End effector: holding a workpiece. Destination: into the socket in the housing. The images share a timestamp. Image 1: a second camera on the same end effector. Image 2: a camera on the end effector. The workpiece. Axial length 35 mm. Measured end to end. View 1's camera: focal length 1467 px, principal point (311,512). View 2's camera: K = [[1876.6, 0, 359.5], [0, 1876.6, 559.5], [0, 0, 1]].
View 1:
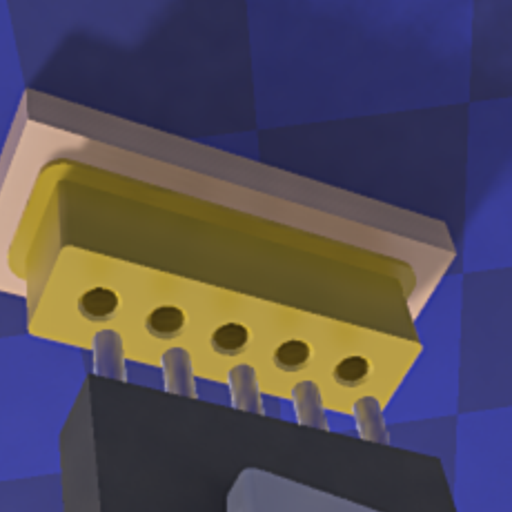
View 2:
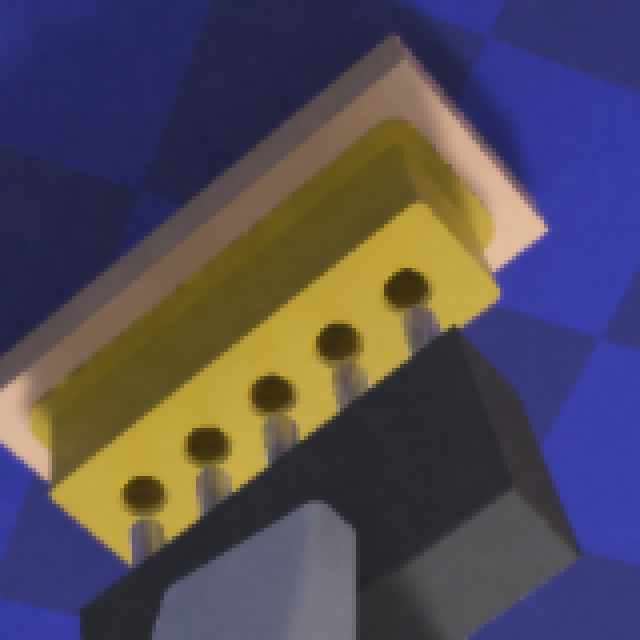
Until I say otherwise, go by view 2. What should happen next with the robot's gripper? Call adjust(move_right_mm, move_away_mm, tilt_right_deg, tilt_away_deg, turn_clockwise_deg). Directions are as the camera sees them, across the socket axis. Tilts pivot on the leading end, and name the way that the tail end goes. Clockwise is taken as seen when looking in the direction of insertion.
adjust(-0.1, 0.3, 0, 0, 0)
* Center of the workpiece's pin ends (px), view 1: (241,374)
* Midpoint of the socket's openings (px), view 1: (231,339)
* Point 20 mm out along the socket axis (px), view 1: (255,460)
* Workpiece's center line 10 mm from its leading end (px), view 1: (253,435)
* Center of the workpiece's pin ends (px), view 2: (279,429)
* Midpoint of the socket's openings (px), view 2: (271,395)
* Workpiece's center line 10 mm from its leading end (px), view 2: (292,491)
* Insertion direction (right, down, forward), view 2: [-0.14, -0.59, 0.80]
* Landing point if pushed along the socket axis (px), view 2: (272,392)
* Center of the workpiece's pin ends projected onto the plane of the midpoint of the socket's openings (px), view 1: (234,338)

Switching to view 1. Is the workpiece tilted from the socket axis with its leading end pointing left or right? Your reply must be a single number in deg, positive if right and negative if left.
-0.1
